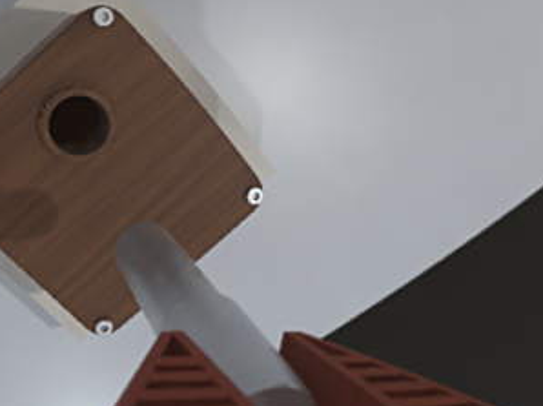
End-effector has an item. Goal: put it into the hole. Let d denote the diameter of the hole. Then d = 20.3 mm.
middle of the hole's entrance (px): [79, 125]
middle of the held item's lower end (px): [144, 250]
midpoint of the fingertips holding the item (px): [226, 372]
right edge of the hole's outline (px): [110, 126]
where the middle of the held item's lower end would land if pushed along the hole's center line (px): [117, 212]
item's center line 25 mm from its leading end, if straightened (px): [168, 286]
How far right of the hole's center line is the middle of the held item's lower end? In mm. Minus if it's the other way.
14.0
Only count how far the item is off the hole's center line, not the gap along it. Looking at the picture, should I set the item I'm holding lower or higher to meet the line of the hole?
higher
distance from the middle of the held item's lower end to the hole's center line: 32.8 mm
